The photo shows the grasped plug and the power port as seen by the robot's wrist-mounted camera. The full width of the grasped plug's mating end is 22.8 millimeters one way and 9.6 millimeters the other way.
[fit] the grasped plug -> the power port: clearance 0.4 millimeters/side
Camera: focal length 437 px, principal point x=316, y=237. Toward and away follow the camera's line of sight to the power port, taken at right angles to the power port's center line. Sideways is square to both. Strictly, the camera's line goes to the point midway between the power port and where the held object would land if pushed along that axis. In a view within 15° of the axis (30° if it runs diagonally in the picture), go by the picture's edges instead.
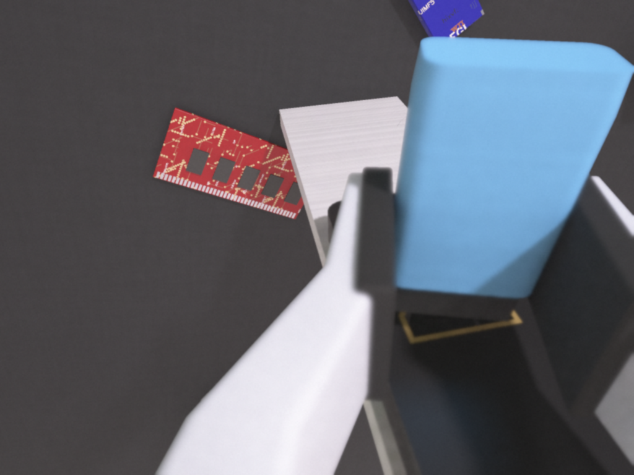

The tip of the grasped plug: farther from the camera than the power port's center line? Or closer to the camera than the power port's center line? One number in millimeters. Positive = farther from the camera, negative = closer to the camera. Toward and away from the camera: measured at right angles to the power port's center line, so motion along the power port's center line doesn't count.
-5.3

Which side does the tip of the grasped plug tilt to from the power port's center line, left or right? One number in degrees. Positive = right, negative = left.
-2.9

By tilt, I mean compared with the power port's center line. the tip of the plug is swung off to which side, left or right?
left

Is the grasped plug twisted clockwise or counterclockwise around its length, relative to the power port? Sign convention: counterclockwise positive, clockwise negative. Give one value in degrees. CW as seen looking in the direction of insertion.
-17.5

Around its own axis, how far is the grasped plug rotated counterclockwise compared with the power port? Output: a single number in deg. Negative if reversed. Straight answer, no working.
-17.5

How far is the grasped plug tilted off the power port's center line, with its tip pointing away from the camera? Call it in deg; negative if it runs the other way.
+0.5

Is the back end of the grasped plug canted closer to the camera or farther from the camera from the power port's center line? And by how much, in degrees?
Closer, 0.5 deg
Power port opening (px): x=455, y=311
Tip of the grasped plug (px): x=446, y=299
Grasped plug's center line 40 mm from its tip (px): x=500, y=120
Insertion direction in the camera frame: [0.04, 0.77, 0.63]
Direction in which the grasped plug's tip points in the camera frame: [-0.01, 0.76, 0.65]
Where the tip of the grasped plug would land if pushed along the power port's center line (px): x=441, y=325
